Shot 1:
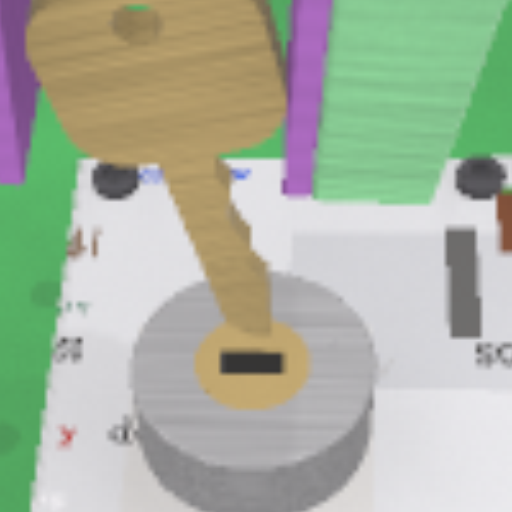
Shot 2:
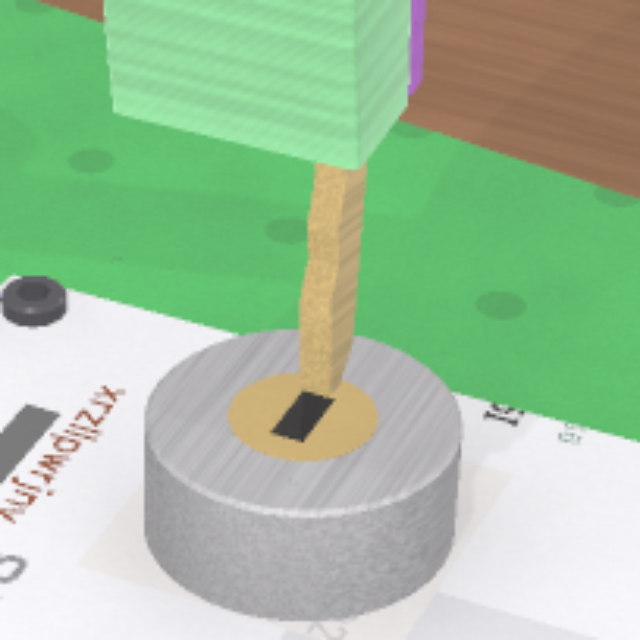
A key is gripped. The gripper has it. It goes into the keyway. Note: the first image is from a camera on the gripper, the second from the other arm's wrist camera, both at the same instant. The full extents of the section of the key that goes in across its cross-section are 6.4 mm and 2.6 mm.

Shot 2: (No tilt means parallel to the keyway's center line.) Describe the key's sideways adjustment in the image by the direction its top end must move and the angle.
Left, 1.7°
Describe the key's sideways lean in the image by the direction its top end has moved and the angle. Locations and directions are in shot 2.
Right, 1.7°
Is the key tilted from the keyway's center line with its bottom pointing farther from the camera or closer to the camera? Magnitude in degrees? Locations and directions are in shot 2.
Closer, 12.5°
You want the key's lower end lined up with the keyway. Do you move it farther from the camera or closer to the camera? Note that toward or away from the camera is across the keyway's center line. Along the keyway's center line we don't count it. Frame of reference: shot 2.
Farther
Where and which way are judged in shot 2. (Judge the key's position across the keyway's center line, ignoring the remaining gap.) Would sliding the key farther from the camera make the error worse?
No
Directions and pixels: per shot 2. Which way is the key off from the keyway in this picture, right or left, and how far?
Right, 1.3 mm
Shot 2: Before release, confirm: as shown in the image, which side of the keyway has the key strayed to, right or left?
Right
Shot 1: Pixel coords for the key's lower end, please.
(263, 324)
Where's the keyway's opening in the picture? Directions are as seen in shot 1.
(252, 363)
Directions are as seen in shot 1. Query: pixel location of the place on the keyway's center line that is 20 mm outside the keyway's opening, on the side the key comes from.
(248, 235)
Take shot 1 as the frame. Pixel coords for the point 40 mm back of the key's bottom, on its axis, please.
(150, 39)
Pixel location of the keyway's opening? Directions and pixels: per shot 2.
(303, 416)
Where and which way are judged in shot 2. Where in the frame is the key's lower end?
(319, 387)
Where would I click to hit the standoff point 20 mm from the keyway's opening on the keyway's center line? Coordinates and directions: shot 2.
(311, 208)
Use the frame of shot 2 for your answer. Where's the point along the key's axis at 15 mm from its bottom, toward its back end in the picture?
(333, 211)
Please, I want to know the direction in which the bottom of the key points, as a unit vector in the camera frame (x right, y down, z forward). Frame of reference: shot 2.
[-0.03, 0.87, 0.49]
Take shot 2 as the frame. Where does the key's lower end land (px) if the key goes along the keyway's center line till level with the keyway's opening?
(317, 429)
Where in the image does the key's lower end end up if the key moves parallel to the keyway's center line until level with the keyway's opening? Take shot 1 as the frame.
(263, 349)
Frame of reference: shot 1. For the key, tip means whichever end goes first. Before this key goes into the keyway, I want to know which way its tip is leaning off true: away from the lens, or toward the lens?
Away from the lens
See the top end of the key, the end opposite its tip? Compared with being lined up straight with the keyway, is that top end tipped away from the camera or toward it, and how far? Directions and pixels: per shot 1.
Toward the camera, 2.5 degrees.
